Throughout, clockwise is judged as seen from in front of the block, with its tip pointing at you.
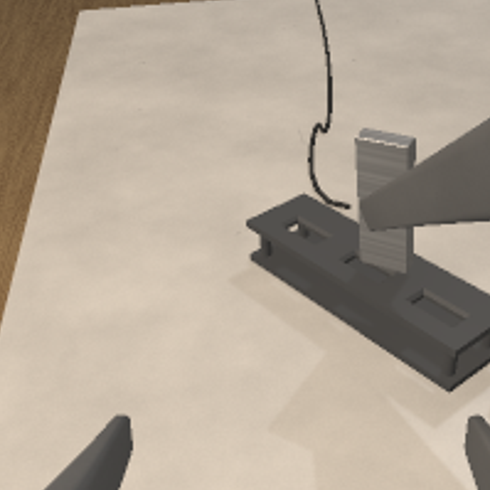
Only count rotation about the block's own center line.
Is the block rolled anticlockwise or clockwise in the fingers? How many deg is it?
18.4° clockwise
